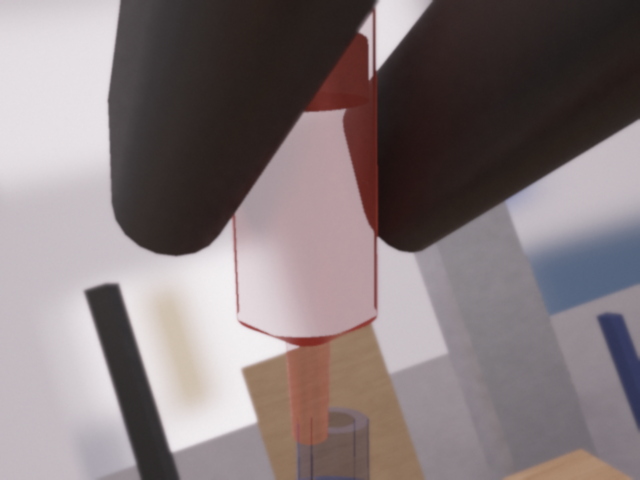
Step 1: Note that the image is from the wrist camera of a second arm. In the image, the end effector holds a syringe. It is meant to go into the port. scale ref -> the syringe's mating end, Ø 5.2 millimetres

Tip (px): [310, 434]
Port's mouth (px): [332, 419]
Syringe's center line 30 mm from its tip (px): [303, 179]
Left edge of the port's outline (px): [310, 419]
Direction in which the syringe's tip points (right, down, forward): [0.03, 0.99, 0.13]
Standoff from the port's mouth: 0.29 cm
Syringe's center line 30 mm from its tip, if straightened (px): [308, 181]
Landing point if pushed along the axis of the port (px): [310, 459]
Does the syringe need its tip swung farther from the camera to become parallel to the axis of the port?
No
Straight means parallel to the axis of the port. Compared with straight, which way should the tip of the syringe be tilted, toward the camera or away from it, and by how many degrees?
Toward the camera, 9°
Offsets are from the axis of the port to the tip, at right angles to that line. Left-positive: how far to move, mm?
-2.9 mm
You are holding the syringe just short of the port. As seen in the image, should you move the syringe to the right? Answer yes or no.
Yes
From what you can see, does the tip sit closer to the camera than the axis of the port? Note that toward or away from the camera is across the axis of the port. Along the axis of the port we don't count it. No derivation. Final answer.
Yes
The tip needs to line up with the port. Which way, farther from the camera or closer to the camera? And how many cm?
Farther, 1.31 cm
